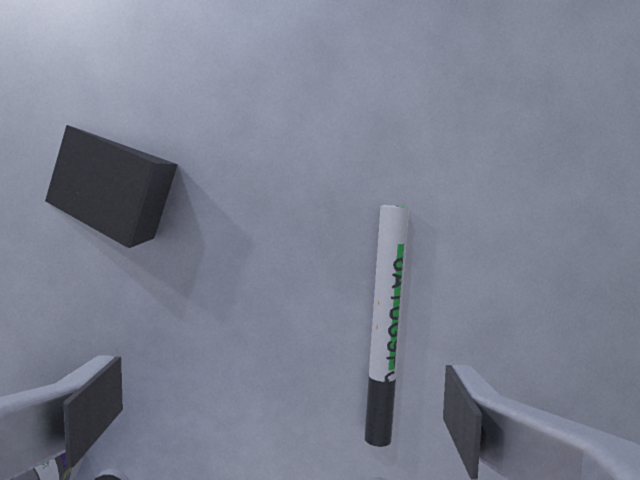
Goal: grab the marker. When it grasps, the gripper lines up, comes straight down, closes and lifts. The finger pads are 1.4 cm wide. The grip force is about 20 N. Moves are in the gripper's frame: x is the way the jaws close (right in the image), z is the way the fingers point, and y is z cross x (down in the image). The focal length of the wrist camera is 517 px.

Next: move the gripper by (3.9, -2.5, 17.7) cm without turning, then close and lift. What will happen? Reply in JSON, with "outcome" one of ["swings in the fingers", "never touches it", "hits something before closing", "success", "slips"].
{"outcome": "success"}

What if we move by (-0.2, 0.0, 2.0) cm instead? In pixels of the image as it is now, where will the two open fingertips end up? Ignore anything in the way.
(143, 354) and (420, 361)

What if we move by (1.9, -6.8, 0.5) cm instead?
(203, 98) and (539, 105)

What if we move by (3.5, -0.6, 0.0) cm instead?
(267, 363) and (593, 372)

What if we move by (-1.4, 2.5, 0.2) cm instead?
(72, 470) and (379, 479)
